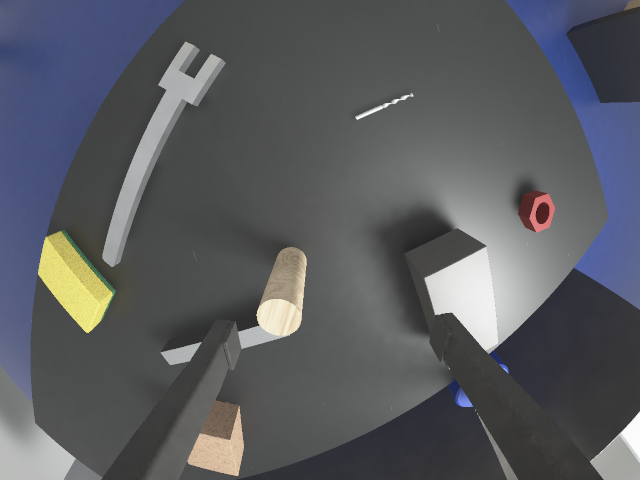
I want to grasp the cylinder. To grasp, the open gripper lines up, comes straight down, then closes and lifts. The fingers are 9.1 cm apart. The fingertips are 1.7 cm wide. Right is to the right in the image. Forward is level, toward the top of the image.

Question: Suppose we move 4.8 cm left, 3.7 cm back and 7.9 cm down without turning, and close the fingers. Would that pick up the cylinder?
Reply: No
